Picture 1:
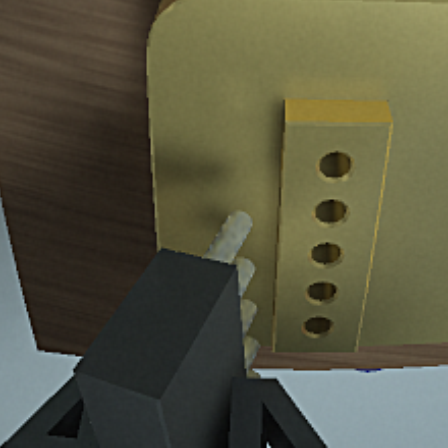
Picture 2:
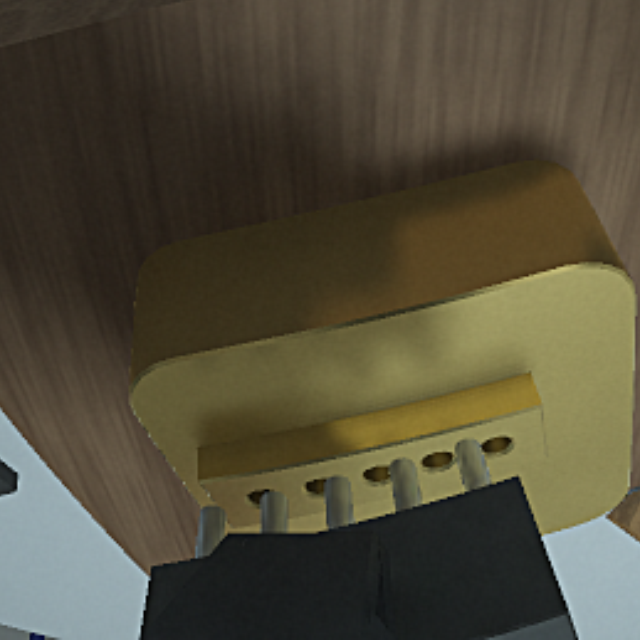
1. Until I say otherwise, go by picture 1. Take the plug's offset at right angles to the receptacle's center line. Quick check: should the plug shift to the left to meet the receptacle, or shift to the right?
It should shift to the right.
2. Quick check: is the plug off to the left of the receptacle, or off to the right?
It's off to the left.
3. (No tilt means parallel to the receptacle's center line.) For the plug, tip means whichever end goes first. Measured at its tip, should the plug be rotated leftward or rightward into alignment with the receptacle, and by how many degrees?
Leftward, 19°
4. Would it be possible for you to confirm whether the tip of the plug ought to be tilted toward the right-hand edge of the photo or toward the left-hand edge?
It ought to be tilted toward the left-hand edge.
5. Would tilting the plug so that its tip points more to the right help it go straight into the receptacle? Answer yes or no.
no
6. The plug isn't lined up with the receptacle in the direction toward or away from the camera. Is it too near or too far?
Too far
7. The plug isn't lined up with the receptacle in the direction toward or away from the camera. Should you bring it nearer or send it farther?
Nearer
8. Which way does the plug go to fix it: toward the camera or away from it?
Toward the camera, 3.2 mm.
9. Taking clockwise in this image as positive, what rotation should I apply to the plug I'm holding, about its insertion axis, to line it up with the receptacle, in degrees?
+4°
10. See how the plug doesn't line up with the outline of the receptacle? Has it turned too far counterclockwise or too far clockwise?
counterclockwise
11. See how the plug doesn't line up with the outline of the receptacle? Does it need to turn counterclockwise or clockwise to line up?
clockwise
